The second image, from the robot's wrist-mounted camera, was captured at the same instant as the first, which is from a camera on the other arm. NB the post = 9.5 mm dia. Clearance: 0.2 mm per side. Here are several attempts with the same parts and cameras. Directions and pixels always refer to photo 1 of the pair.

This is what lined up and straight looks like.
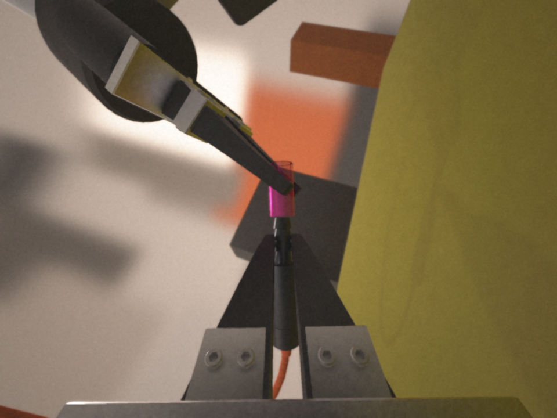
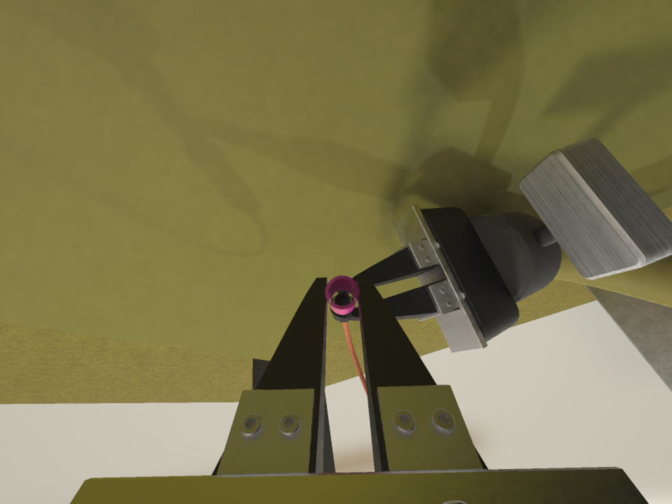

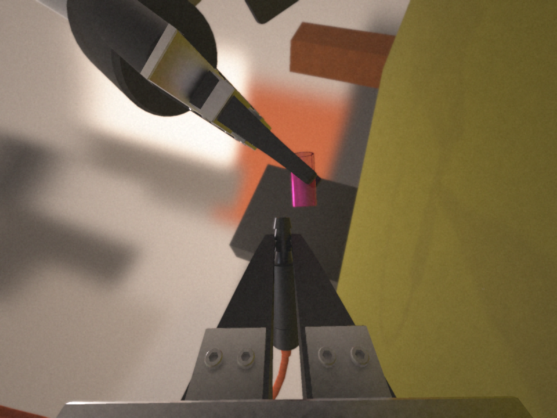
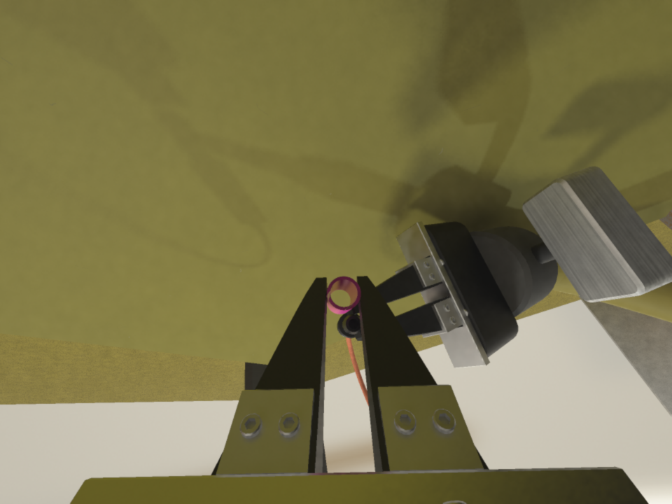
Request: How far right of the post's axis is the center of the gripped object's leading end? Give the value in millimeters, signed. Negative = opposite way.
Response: 12
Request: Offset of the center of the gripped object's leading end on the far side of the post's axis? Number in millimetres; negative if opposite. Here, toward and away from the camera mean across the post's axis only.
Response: 3
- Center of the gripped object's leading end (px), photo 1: (304, 206)
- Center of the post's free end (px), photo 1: (282, 217)

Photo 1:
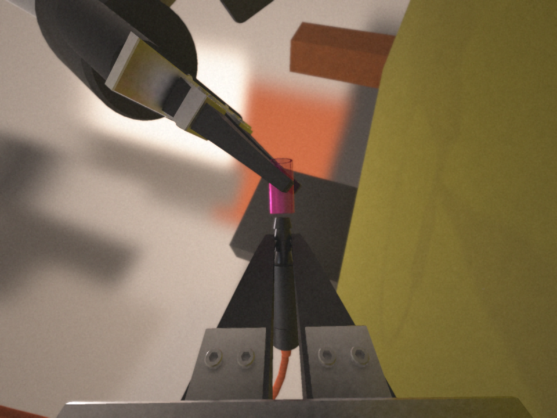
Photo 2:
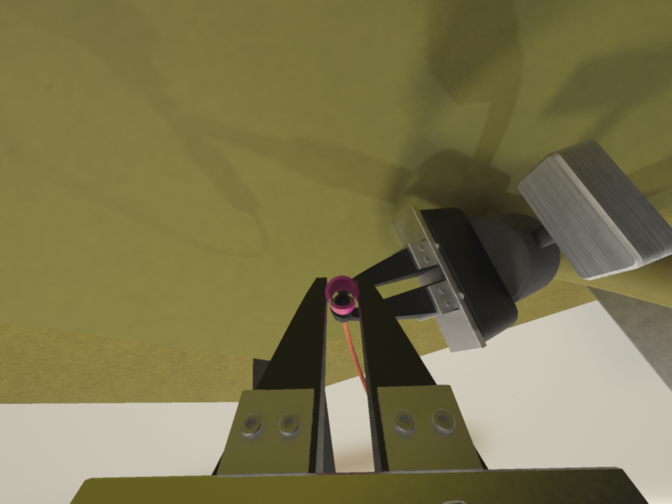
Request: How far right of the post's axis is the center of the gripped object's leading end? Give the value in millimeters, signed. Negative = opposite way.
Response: 0
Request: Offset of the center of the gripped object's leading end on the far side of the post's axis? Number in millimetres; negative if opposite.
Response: 0
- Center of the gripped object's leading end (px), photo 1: (282, 213)
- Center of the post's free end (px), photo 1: (282, 217)

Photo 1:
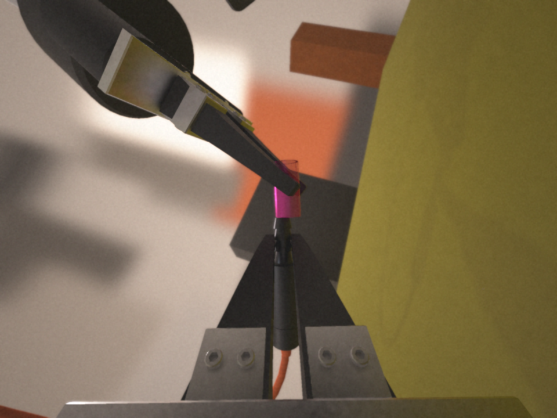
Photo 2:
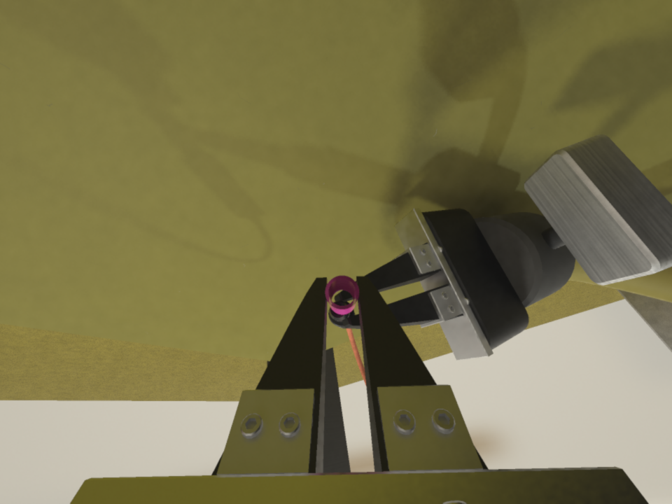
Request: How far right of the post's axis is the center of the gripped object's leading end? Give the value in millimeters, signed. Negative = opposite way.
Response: 3
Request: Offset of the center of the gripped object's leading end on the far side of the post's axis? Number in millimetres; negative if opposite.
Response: -3
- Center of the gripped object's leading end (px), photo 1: (288, 216)
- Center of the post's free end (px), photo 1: (282, 217)

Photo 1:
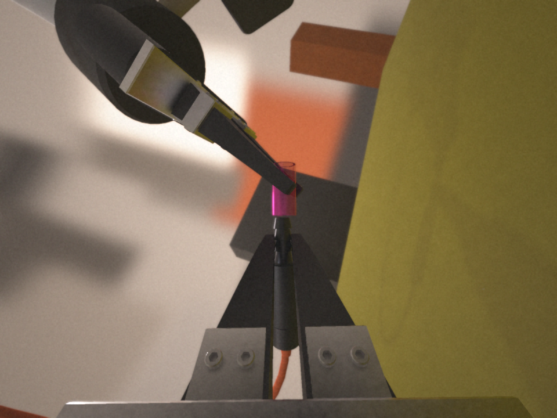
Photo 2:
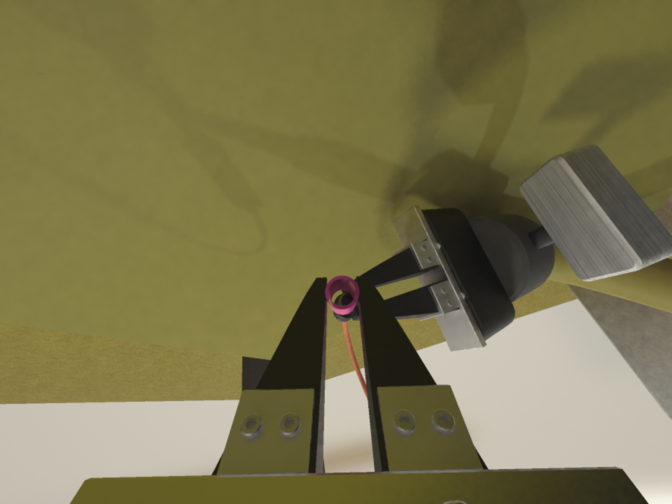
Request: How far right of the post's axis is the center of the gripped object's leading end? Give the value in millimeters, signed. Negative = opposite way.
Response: 1
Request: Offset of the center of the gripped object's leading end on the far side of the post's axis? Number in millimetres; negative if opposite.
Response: 3
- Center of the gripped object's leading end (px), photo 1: (284, 215)
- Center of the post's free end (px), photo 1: (282, 217)
